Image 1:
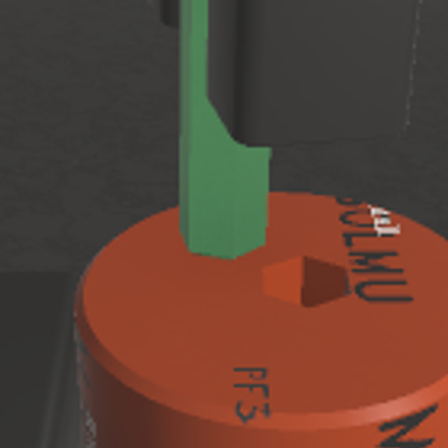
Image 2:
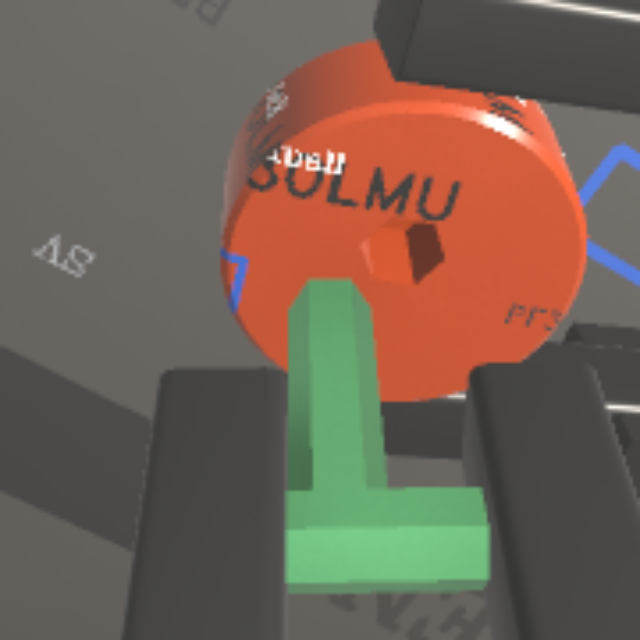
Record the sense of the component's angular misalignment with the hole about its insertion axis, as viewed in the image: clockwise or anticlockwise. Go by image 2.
anticlockwise
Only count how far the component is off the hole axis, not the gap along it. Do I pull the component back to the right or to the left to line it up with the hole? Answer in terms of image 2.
right
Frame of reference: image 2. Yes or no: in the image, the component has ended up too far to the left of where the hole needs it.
Yes
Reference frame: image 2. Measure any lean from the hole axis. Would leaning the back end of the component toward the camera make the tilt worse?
Yes
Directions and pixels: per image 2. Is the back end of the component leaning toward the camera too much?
Yes
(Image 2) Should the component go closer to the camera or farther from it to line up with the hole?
Closer
